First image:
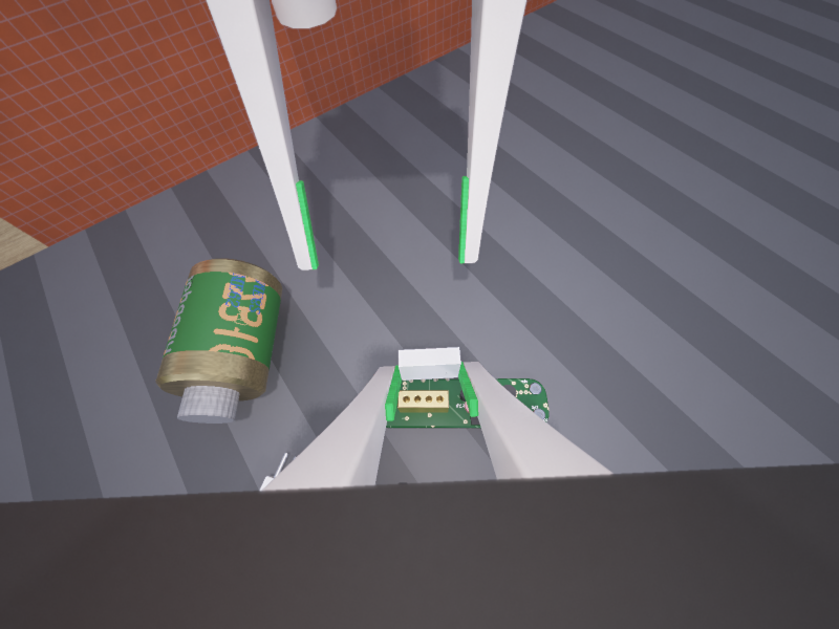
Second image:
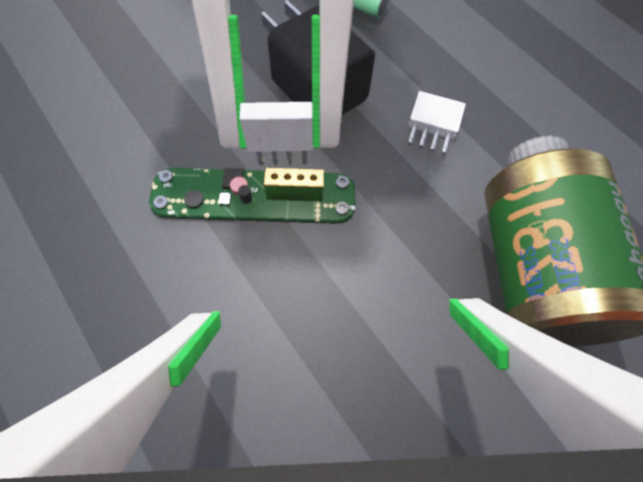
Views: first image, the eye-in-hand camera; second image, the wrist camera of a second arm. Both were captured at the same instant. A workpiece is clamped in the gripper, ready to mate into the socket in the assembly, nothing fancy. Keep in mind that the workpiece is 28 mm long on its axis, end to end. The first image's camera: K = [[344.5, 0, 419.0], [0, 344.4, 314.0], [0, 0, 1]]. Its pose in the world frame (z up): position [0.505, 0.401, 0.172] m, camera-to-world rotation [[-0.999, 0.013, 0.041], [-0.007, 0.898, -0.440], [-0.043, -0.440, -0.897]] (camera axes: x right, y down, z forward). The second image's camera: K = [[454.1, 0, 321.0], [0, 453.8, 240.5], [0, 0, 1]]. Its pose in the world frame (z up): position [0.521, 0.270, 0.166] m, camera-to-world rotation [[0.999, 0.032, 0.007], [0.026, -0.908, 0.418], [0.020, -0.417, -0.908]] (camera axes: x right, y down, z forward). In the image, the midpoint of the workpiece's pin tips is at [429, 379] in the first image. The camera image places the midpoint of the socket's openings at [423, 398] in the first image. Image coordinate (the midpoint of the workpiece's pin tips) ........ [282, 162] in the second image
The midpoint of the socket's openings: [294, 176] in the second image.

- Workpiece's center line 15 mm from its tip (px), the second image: [279, 136]
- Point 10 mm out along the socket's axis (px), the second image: [293, 162]
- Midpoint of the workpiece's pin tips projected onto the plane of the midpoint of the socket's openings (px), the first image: [429, 388]
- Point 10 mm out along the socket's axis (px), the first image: [422, 393]
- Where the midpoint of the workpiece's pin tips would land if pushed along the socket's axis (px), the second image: [285, 186]
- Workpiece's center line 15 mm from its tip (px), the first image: [429, 368]

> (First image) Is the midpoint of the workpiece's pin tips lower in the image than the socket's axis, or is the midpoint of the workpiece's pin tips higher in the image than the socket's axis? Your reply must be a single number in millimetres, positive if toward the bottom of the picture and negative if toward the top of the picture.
-5

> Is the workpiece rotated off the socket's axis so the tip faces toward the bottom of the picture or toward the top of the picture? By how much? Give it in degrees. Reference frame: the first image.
1° down

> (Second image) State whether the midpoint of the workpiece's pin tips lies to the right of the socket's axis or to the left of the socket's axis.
Left
